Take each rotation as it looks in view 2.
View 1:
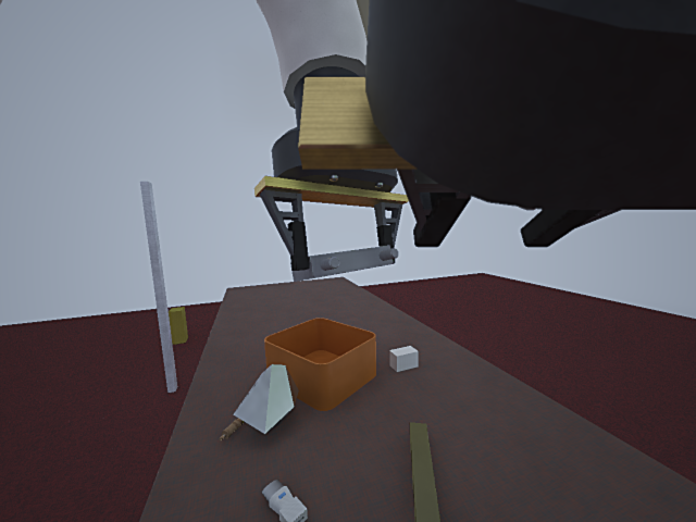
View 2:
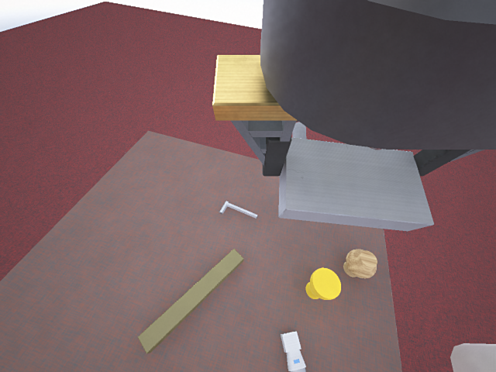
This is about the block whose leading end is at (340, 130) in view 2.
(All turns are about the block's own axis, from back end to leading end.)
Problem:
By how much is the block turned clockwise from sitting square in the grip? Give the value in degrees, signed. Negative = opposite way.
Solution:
4.6
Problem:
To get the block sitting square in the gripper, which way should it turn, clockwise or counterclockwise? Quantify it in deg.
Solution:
counterclockwise, 4.6°
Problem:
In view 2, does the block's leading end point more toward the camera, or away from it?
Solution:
away
